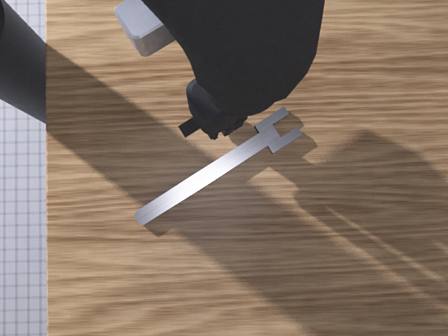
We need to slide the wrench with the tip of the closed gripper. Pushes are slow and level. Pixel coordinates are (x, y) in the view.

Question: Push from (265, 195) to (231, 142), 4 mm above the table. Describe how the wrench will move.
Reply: It slides, and turns counterclockwise by about 15° (seen from above).
